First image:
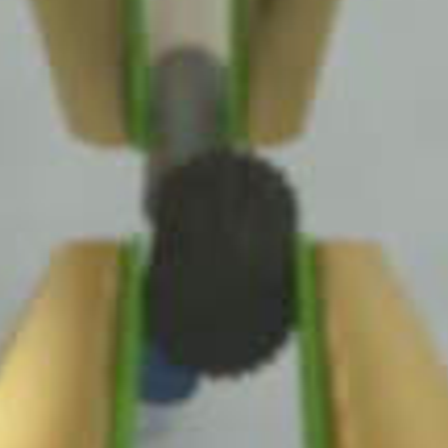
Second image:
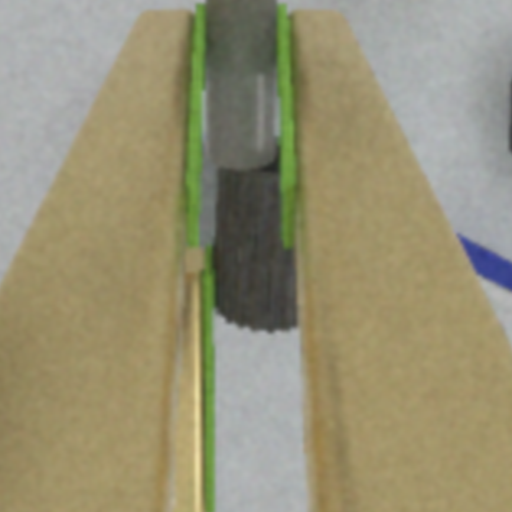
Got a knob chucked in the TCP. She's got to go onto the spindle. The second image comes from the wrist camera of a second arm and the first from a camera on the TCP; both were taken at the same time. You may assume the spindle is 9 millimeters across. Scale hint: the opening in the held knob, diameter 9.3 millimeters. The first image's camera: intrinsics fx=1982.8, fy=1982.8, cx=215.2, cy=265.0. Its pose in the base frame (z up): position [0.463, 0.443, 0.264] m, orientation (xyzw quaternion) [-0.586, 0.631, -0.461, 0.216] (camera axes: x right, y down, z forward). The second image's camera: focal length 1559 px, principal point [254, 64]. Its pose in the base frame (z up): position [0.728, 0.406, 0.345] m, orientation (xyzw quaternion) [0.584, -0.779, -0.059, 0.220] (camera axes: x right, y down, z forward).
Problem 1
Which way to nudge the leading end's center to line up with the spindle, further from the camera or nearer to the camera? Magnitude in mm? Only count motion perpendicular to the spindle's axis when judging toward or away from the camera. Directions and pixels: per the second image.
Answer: 0.2 mm nearer
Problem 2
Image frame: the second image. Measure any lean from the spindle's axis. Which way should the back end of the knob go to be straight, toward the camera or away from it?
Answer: Away from the camera, by 4°.
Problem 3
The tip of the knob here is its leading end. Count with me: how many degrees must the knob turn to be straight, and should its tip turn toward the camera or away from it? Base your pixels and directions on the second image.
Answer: 4 degrees, toward the camera.
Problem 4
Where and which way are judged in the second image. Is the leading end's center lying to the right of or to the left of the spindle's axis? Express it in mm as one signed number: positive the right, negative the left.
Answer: 4.6
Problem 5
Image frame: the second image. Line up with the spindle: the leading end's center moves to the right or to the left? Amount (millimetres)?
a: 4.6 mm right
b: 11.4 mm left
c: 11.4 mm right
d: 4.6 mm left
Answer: d
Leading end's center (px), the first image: [227, 210]
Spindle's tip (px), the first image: [184, 204]
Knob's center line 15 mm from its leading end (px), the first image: [220, 281]
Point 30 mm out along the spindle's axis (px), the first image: [177, 377]
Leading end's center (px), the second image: [276, 158]
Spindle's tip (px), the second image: [241, 153]
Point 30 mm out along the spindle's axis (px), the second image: [240, 345]
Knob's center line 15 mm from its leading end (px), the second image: [270, 261]
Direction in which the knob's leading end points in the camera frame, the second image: [0.05, -0.94, -0.35]
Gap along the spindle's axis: 0.8 mm
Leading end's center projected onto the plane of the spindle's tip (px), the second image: [276, 152]
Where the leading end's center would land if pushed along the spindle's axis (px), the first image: [227, 205]
